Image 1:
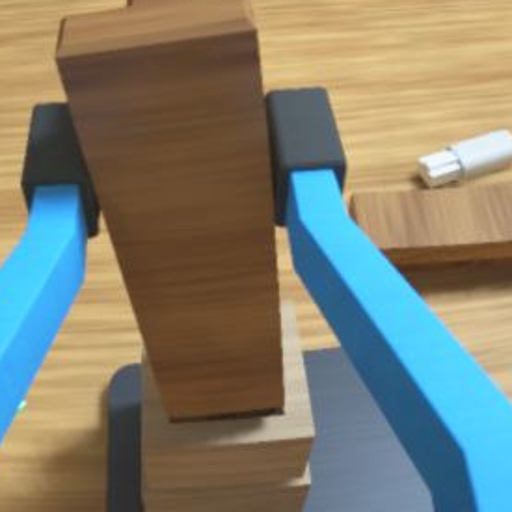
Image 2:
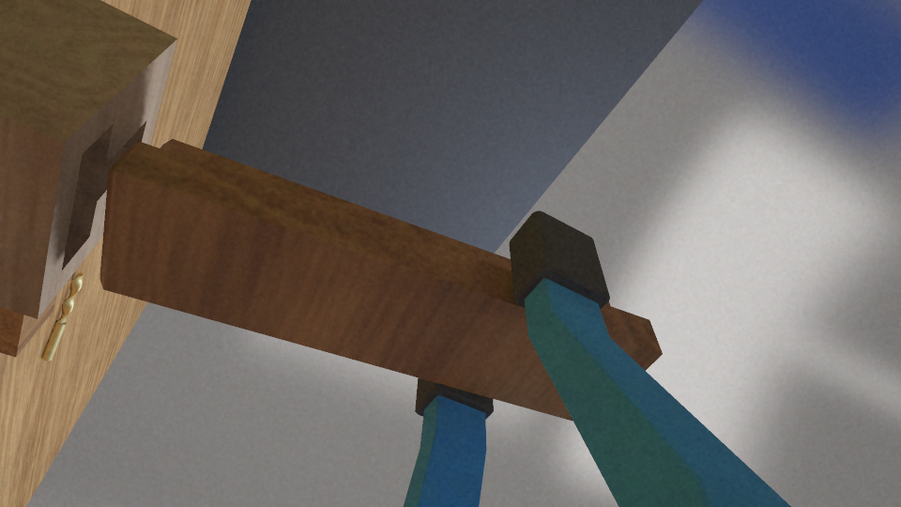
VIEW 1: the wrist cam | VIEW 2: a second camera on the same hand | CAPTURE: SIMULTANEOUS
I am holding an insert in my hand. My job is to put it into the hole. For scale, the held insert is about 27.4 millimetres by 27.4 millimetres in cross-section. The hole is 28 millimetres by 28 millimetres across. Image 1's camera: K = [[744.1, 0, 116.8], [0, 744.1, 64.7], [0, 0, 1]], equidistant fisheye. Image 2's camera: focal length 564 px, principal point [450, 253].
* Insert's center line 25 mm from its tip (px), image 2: [268, 232]
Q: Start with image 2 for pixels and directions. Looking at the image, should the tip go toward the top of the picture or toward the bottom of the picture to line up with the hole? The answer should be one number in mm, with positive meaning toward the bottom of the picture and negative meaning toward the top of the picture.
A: -0.9
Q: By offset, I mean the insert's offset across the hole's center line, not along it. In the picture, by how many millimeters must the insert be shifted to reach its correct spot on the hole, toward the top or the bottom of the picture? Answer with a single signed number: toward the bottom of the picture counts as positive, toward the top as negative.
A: -0.9 mm
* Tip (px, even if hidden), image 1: [223, 366]
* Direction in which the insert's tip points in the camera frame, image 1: [0.19, 0.80, 0.57]
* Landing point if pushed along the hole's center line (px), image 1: [223, 376]
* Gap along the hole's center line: 5.0 mm
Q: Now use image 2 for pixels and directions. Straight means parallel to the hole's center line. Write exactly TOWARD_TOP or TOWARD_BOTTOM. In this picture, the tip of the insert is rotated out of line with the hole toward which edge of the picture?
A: TOWARD_BOTTOM
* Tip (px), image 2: [135, 188]
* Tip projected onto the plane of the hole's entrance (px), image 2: [106, 177]
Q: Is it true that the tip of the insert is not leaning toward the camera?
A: Yes
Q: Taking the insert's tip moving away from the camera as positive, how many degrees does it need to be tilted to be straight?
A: -3°
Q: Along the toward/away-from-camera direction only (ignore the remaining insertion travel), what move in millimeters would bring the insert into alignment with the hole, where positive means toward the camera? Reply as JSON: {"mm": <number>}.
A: {"mm": -1.0}
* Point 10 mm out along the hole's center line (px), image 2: [165, 195]
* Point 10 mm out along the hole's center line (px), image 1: [223, 351]
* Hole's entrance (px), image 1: [223, 371]
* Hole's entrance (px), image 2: [110, 173]
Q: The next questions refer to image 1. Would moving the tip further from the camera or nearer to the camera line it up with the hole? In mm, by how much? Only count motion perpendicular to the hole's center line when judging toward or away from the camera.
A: 1.4 mm further
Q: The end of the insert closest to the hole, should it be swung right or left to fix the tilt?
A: It should be swung left.
